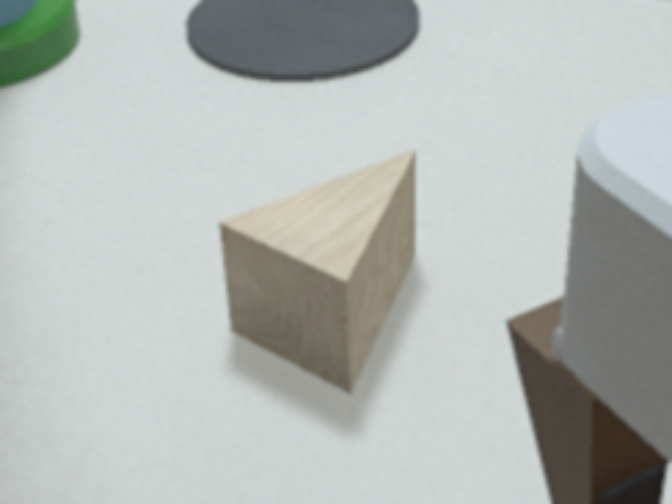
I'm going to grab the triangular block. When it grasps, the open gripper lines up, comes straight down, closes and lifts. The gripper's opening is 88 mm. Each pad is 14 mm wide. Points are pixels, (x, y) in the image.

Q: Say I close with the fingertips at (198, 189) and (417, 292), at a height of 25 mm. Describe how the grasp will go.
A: It's held firmly, and lifts cleanly.
